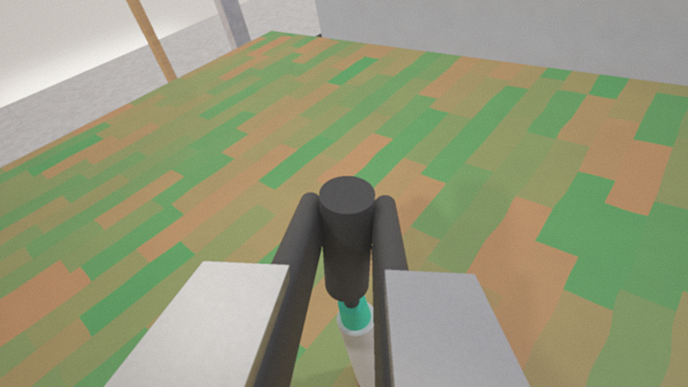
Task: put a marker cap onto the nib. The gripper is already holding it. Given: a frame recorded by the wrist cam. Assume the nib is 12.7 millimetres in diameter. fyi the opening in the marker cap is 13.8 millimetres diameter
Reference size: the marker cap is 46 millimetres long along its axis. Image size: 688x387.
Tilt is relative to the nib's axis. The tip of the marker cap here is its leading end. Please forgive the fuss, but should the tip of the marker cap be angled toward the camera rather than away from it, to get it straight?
Yes

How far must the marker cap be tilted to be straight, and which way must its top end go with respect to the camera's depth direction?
3 degrees, top end away from the camera

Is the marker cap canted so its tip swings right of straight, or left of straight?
Left

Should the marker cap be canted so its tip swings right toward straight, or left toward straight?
Right
